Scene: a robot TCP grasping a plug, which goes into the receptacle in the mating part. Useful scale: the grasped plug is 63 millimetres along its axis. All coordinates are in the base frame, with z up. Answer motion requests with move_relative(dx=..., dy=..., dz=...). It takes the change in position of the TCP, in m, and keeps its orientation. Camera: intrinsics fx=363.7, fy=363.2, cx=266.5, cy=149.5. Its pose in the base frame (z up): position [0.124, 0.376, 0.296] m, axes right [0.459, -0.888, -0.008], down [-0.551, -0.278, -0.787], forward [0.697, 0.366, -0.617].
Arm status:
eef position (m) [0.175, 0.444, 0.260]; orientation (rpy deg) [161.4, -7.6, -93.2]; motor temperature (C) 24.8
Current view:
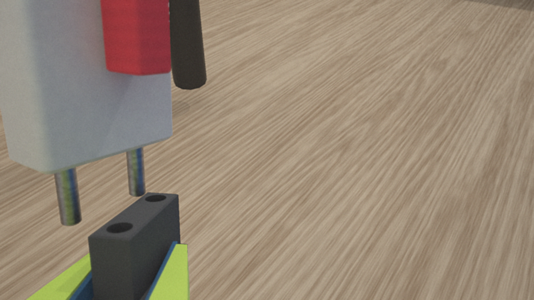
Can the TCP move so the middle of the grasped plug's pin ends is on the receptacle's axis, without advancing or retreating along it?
move_relative(dx=0.003, dy=-0.008, dz=0.000)
